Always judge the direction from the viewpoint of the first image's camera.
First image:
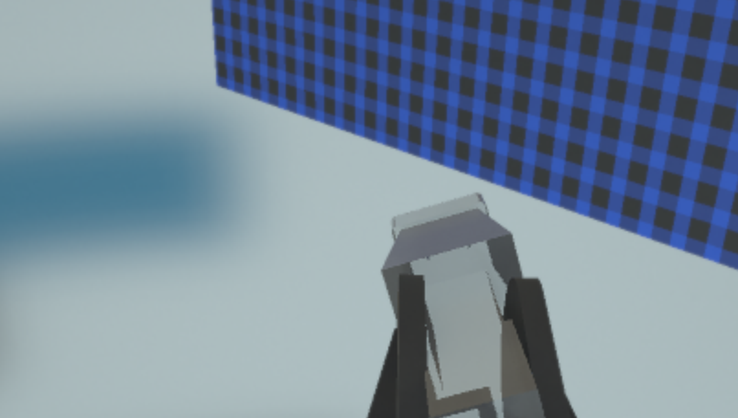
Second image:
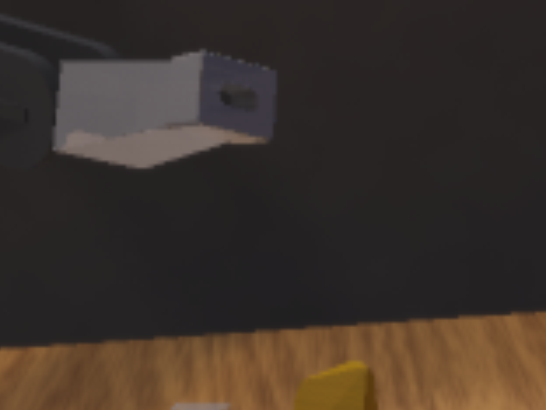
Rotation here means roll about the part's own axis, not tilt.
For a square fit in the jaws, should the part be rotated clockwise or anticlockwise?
clockwise
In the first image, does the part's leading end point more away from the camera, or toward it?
away
